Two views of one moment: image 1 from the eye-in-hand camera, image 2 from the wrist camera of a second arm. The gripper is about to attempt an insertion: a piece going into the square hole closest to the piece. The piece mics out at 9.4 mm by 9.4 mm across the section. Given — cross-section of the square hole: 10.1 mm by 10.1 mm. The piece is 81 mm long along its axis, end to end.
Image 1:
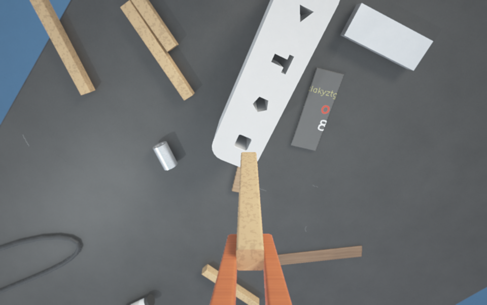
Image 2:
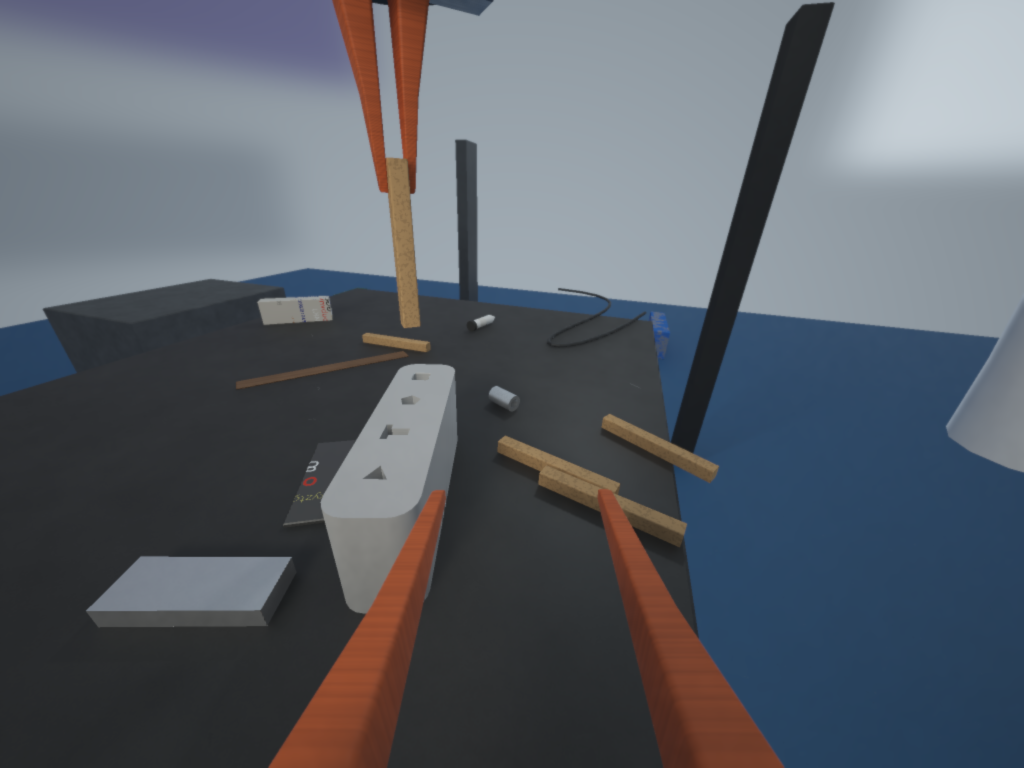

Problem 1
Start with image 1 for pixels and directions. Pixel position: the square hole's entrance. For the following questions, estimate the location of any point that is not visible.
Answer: (242, 142)
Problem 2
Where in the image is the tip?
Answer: (248, 159)
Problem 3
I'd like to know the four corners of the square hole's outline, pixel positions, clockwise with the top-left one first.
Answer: (239, 134), (252, 139), (246, 151), (233, 146)
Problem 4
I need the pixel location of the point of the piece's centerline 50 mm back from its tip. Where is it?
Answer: (249, 206)
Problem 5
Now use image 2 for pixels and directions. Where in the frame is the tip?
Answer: (410, 324)
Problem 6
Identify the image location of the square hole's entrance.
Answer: (421, 376)
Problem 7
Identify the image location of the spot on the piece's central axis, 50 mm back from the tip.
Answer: (402, 230)
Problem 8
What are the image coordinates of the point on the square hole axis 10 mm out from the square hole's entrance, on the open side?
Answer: (419, 361)
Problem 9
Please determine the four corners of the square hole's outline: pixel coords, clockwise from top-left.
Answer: (414, 372), (430, 373), (427, 380), (411, 379)
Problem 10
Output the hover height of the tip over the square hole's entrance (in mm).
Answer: 34.9 mm
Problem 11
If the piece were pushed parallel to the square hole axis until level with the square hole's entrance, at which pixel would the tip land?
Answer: (415, 379)
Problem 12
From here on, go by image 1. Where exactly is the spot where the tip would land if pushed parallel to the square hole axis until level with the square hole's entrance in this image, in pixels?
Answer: (248, 138)
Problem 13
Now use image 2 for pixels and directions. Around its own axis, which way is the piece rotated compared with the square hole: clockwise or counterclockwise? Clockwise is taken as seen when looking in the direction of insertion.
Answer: counterclockwise
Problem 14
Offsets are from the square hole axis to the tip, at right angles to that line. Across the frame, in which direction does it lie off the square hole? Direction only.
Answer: left
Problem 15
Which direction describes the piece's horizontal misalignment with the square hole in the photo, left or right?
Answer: Left
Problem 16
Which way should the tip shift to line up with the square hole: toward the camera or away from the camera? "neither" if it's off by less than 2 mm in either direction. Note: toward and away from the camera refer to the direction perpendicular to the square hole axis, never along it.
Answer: away
